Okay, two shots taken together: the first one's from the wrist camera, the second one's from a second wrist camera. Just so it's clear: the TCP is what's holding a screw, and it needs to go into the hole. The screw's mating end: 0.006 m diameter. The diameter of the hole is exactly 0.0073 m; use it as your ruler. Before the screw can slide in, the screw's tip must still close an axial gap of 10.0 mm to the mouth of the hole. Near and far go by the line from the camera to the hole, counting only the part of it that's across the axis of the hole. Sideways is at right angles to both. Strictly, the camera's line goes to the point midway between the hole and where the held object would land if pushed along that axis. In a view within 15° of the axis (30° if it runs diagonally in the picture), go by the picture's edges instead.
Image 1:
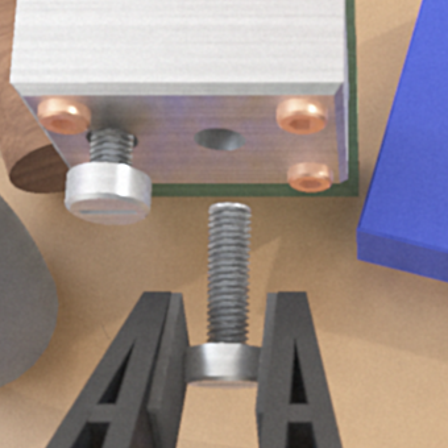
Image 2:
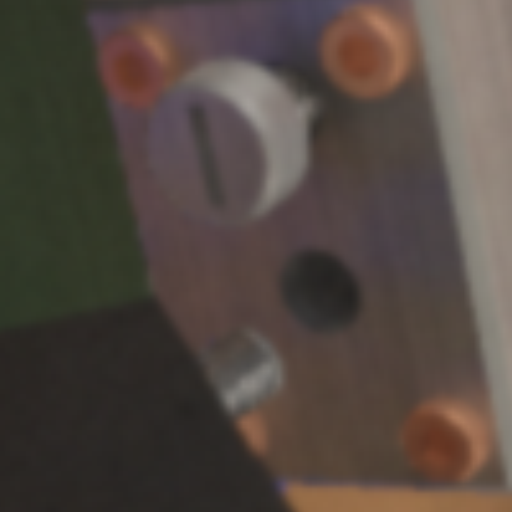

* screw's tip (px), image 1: [230, 208]
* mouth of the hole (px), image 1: [219, 139]
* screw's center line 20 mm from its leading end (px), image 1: [227, 351]
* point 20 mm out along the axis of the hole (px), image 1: [214, 275]
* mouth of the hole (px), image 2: [319, 291]
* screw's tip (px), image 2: [250, 364]
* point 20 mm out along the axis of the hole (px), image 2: [185, 400]
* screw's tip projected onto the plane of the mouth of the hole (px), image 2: [314, 311]
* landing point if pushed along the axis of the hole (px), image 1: [232, 142]

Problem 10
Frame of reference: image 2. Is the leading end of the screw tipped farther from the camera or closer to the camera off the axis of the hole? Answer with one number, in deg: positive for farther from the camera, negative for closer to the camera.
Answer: -4.3

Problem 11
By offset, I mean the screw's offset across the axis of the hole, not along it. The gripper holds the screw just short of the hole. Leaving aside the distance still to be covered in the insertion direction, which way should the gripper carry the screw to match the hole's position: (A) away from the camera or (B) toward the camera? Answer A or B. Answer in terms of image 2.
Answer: B

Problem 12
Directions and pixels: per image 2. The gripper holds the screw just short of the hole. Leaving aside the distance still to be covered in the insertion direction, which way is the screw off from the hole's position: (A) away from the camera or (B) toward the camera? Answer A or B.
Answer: A

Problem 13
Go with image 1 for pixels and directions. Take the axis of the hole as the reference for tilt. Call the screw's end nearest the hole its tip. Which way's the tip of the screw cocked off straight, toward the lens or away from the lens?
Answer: Toward
